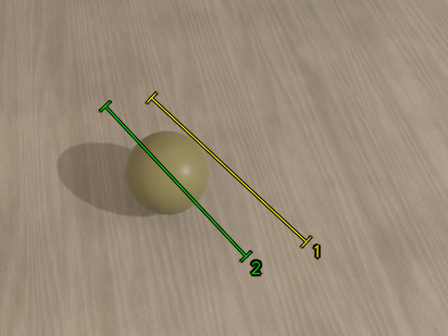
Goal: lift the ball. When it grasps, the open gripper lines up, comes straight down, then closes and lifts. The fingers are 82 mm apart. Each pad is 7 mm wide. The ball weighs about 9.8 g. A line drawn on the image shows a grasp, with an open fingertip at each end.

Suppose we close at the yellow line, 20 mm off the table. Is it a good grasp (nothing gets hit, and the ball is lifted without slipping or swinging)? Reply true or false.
false
